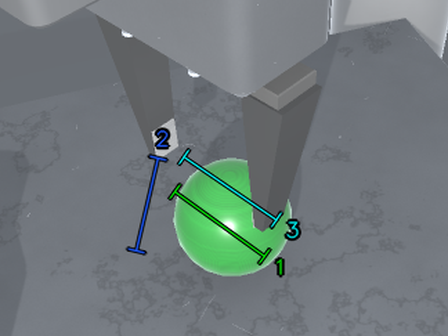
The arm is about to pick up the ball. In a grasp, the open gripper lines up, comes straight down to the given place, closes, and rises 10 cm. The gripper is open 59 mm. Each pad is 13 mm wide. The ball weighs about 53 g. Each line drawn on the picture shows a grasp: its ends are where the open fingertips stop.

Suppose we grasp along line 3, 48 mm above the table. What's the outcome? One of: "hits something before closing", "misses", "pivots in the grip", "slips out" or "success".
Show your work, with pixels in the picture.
Open fingertips: (184, 157) and (276, 219)
Way in: clear.
The fingers overlap it by 7 mm from their tips.
They meet a corner or a slope.
That's too steep for friction to hold.
Answer: slips out
